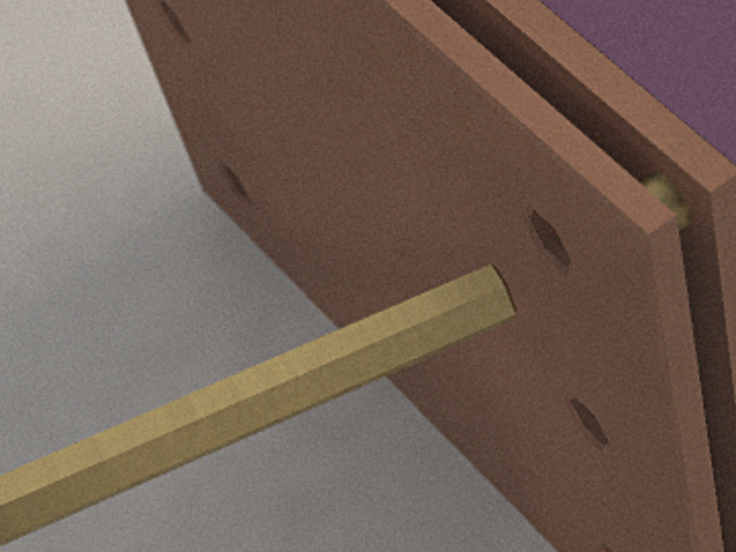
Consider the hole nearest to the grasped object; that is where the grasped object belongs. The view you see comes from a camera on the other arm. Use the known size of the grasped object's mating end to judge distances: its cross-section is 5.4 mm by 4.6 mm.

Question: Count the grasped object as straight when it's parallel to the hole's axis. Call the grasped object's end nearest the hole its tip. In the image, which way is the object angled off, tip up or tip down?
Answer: Tip down
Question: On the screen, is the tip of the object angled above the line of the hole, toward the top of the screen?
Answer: No
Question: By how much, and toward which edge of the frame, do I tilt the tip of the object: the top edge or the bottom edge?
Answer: 10° toward the top edge
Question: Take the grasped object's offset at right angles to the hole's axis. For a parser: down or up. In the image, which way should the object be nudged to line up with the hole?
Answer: up
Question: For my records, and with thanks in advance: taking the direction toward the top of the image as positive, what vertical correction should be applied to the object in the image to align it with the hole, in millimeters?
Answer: +1.5 mm
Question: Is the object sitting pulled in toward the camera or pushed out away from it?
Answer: Pushed out away from the camera, 2.6 mm.
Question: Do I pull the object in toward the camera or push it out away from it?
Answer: Pull it in toward the camera, 2.6 mm.
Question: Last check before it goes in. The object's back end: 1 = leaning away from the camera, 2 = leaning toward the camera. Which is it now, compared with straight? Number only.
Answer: 1
